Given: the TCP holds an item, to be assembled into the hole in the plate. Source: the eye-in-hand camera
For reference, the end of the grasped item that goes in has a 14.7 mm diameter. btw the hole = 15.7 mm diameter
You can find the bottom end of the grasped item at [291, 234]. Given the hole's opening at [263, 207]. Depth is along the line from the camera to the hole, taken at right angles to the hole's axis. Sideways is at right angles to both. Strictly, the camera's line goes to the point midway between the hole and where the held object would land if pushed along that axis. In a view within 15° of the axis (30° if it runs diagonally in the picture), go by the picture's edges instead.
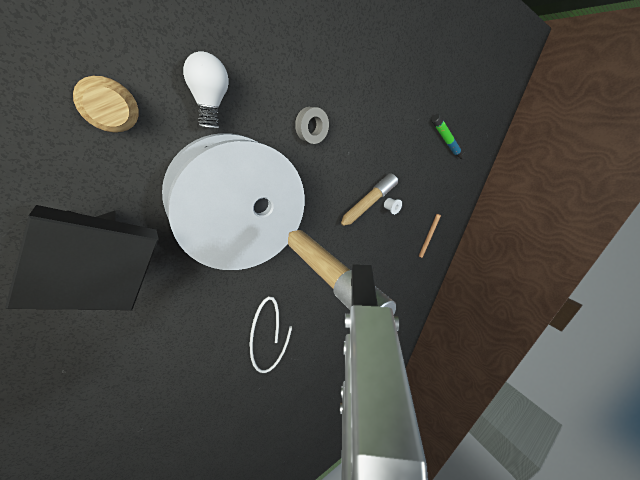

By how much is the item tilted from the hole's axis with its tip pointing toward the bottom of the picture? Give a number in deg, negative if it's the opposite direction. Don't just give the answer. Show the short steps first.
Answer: Tip at [291, 234]
50 mm back along its center line: [329, 268]
If it were straight, that would be at [330, 268]
The difference has a component of 0.3 px toward the bottom of the picture
At about 1.64 px/mm, that's 0.3 / 1.64 = 0.2 mm
Its tail end leans asin(0.2 / 50) = 0° that way
So: 0

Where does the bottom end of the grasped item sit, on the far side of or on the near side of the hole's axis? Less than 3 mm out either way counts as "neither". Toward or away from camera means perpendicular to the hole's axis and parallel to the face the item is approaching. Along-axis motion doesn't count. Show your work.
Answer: Tip at [291, 234], hole at [263, 207]
Gap along the axis ≈ 38.7 mm
Pushed straight in, it lands at [269, 215]
Its miss has a component of 9.6 px to the far side
Scale that way ≈ 1.03 px/mm
Offset = 9.6 / 1.03 = 9.3 mm
So: far side

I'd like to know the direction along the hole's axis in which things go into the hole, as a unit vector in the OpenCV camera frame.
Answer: [-0.56, -0.44, 0.70]

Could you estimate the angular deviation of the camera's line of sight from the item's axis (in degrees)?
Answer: 39 degrees
